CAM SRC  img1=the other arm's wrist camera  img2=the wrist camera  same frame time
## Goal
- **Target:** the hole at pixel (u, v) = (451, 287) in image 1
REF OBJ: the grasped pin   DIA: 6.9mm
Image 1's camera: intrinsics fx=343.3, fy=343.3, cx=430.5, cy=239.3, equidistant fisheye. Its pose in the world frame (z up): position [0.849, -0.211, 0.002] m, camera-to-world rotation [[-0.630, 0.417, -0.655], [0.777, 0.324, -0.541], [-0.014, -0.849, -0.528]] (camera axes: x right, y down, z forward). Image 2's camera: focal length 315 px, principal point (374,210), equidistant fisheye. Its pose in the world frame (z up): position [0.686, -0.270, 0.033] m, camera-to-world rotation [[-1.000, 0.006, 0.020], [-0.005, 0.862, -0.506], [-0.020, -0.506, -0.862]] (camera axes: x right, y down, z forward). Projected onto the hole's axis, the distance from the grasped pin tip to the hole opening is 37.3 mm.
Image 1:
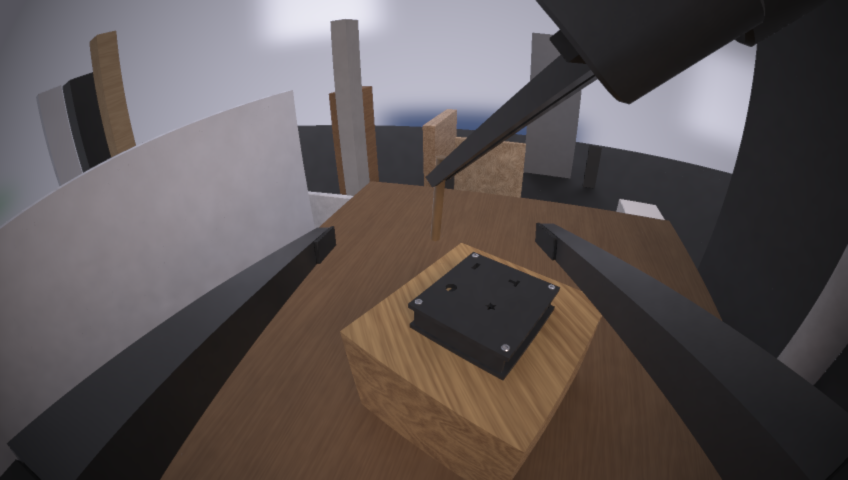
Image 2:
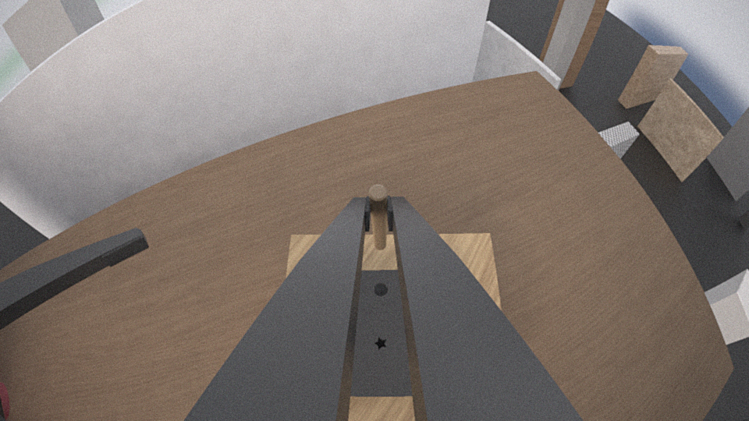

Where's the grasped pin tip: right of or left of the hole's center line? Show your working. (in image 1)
Tip at (434,238), hole at (451,287)
Gap along the axis ≈ 37.3 mm
Pushed straight in, it lands at (435,279)
Its miss has a component of 15.9 px left
Scale that way ≈ 1.31 px/mm
Offset = 15.9 / 1.31 = 12.1 mm
=> Left
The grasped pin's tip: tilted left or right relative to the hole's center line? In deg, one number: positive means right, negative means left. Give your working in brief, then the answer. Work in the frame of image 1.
Tip at (434,238)
50 mm back along its center line: (440,175)
If it were straight, that would be at (434,172)
The difference has a component of 6.1 px right
At about 1.56 px/mm, that's 6.1 / 1.56 = 3.9 mm
Its top leans asin(3.9 / 50) = 4° that way, so its tip points left
=> -4
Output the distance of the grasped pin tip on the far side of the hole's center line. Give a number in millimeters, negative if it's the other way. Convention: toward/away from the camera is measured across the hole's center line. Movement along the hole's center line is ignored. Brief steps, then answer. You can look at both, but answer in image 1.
Image 1: tip at (434,238), hole at (451,287)
Image 2: tip at (380,244), hole at (380,289)
Let g be the gap along the axis, d the offset away from image 1's camera, and s the offset to the right in image 1
s ≈ -12.1 mm
In image 1 it looks 34.2 mm out along the axis: 0.77 g + 0.64 d + 0.02 s = 34.2
In image 2 it looks -0.1 mm across the axis (right is positive): 0.8 d + 0.6 s = -0.1
Solving: g = 37.3 mm, d = 9.0 mm
=> 9.0
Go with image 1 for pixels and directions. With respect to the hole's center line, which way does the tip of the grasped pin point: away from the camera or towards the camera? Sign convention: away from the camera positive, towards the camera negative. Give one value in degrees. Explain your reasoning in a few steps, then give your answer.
Tip at (434,238)
50 mm back along its center line: (440,175)
If it were straight, that would be at (434,172)
The difference has a component of 2.0 px towards the camera
At about 0.56 px/mm, that's 2.0 / 0.56 = 3.6 mm
Its top leans asin(3.6 / 50) = 4° that way, so its tip points away from the camera
=> 4
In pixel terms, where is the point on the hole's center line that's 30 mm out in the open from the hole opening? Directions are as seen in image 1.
(452,254)
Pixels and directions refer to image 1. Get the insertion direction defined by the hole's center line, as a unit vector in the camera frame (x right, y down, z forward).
[0.01, 0.85, 0.53]
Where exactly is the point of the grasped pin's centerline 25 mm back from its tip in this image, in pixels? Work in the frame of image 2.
(379,228)
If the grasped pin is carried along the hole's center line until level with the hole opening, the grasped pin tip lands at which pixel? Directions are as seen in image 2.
(380,267)
